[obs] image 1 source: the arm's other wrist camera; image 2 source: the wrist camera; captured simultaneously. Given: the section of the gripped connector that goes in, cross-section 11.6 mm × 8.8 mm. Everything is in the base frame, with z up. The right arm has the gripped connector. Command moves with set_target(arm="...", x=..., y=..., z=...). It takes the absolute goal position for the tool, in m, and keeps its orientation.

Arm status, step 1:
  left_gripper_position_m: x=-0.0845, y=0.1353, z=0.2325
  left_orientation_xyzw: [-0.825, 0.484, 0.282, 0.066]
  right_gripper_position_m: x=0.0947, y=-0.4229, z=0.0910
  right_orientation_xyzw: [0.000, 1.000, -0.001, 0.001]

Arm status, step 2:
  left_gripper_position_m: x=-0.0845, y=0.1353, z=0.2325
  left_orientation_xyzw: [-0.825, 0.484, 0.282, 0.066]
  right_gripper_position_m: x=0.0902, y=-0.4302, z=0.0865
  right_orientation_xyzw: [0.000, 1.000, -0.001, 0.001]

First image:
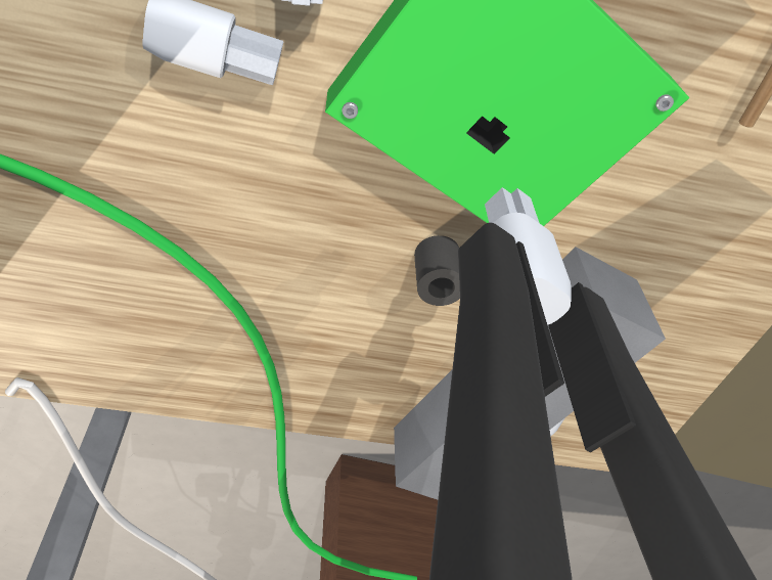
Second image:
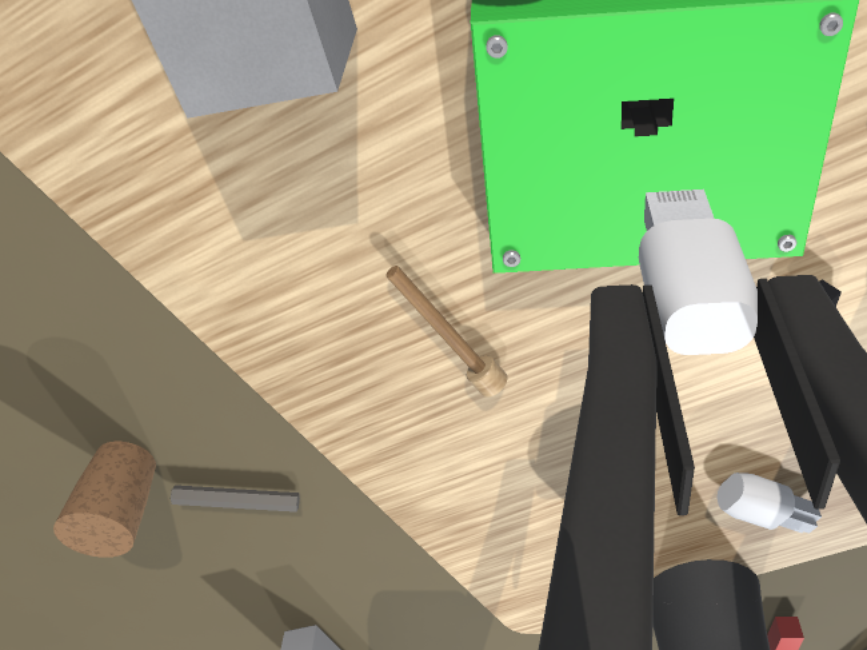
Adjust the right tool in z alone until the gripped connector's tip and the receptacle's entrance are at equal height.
set_target(arm="right", x=0.0902, y=-0.4302, z=0.0472)
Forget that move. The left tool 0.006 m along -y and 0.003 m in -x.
set_target(arm="left", x=-0.0875, y=0.1293, z=0.2325)
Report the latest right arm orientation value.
[0.000, 1.000, -0.001, 0.001]
